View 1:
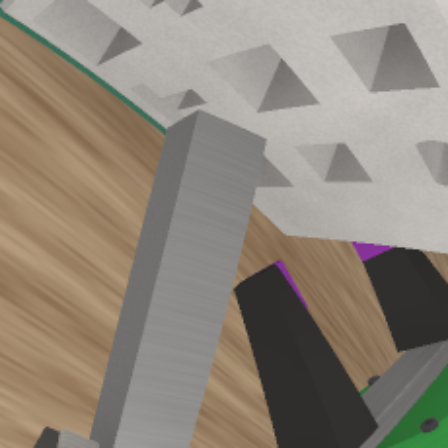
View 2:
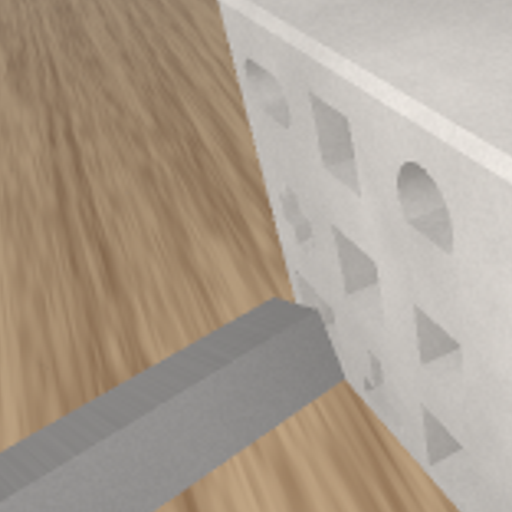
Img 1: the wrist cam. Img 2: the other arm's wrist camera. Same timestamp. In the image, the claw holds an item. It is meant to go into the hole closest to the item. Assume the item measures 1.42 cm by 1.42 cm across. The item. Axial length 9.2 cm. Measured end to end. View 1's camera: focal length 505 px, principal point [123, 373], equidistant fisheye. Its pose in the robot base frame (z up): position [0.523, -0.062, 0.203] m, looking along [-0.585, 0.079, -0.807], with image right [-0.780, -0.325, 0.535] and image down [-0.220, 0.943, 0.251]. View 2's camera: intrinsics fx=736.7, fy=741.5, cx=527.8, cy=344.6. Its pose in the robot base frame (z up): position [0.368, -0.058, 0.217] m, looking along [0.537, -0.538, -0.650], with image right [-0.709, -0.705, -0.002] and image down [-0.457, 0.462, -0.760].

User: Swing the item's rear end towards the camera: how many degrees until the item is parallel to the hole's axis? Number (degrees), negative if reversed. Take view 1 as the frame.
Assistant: +8
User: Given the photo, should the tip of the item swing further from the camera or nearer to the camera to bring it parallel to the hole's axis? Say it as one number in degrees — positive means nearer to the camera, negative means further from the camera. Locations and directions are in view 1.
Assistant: -8
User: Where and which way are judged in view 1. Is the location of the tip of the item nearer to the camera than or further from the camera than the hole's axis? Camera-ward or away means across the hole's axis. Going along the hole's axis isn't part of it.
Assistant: Further
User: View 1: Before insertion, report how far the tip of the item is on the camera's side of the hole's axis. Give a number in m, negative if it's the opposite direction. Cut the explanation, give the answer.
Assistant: -0.0060
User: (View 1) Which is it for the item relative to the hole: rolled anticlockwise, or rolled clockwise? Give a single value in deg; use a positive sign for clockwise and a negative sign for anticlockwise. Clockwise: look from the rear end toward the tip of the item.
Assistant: -15
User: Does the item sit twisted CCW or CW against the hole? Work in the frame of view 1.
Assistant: It sits twisted 15° CCW.
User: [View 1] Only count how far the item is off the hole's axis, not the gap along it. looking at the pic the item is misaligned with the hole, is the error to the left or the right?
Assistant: to the left
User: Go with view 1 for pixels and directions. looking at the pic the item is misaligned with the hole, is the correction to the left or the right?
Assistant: to the right
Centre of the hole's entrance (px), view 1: [262, 81]
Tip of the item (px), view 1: [215, 132]
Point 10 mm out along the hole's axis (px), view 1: [244, 120]
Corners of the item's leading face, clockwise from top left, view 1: [167, 127], [199, 109], [266, 139], [229, 152]
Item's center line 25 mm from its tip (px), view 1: [185, 256]
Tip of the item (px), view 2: [309, 337]
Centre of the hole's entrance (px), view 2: [360, 280]
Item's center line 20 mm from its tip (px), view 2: [212, 398]
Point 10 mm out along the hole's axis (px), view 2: [309, 301]
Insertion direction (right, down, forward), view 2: [0.79, -0.40, 0.47]
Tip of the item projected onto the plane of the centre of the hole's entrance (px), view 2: [366, 312]
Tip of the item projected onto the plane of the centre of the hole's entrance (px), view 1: [236, 88]
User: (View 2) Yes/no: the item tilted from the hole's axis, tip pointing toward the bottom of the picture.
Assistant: No
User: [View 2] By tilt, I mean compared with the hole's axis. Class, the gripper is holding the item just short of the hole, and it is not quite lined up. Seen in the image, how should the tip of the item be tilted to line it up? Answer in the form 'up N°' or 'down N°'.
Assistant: down 8°
